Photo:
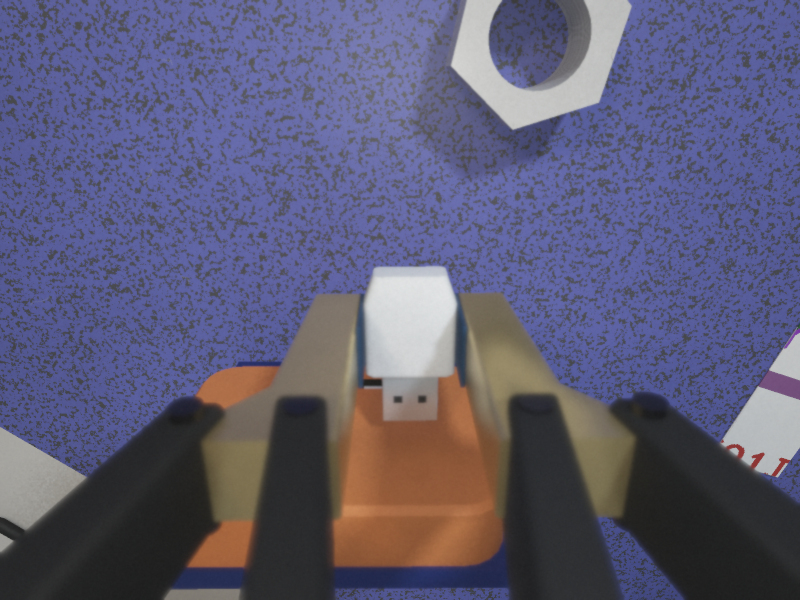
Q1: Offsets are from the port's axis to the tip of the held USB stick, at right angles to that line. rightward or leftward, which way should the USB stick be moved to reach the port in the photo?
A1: leftward
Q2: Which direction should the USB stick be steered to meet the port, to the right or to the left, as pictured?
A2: It should be steered to the left.
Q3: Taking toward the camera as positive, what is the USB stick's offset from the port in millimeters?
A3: 23.9 mm
